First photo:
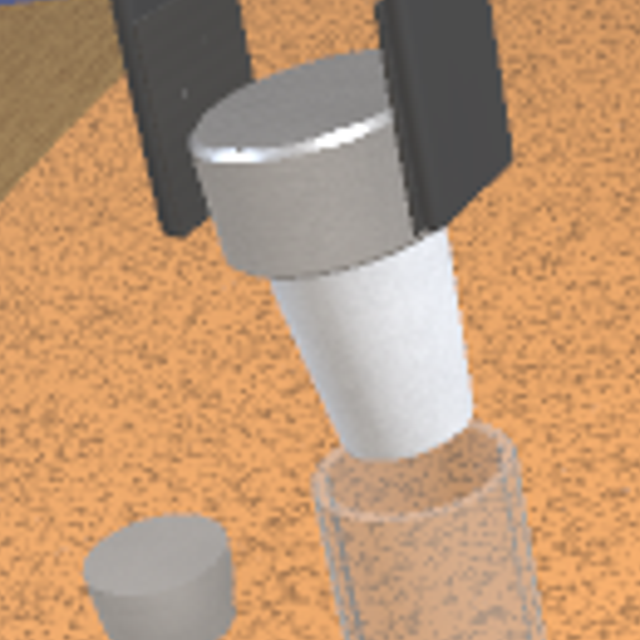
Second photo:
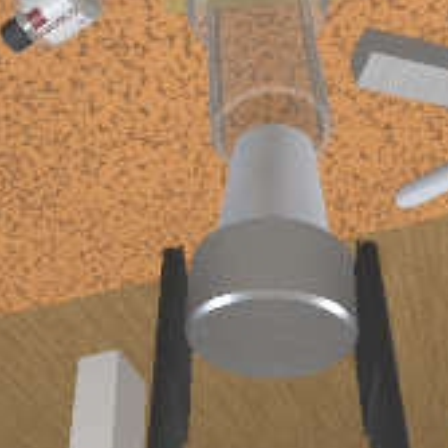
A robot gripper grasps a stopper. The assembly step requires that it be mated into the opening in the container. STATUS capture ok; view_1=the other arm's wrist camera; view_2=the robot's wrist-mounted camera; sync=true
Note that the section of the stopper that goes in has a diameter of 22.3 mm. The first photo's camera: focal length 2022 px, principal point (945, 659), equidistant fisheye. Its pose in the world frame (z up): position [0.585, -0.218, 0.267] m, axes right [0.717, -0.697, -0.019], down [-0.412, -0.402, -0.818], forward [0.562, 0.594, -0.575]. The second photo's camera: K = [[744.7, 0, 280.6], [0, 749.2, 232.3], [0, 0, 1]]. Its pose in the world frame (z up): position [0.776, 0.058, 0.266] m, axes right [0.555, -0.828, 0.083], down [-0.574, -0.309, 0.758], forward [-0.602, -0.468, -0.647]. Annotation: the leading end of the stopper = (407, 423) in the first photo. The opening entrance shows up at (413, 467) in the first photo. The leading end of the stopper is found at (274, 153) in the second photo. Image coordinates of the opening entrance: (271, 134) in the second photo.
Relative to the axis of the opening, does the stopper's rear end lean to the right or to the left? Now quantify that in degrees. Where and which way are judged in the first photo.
left, 6°

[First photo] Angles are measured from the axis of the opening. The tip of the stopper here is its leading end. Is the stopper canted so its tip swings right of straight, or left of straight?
Right
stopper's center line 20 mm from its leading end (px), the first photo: (366, 285)
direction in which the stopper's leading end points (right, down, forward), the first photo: [0.12, 0.78, 0.61]
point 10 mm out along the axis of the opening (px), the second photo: (275, 166)
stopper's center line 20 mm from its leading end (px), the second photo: (272, 227)
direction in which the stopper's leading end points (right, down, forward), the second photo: [0.01, -0.80, 0.60]
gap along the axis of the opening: 6.3 mm
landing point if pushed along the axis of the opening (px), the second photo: (271, 133)
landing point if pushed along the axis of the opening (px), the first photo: (414, 466)

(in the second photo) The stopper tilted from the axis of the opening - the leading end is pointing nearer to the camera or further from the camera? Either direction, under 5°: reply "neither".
neither

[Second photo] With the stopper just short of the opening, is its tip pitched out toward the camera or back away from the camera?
Out toward the camera
